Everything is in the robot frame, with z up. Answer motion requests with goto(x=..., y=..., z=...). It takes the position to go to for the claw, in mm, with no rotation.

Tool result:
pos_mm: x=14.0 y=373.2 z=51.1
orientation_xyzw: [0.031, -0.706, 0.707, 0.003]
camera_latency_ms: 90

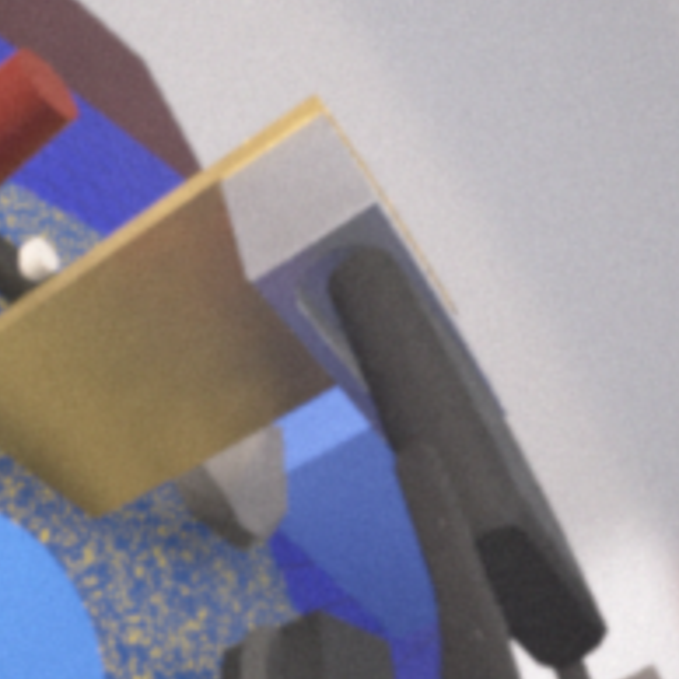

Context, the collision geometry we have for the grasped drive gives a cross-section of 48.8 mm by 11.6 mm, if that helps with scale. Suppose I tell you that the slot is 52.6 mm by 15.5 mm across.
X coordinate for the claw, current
14.0 mm

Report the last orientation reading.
[0.031, -0.706, 0.707, 0.003]
